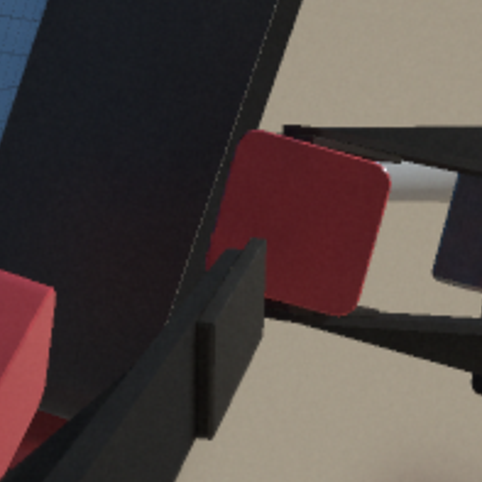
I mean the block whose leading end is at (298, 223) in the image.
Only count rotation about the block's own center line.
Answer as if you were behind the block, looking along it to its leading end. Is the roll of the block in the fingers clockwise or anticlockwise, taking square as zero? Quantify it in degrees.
anticlockwise, 8°
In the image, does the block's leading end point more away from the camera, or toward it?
toward
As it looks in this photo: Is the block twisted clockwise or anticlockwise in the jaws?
clockwise
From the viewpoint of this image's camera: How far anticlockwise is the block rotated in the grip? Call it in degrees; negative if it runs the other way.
-8
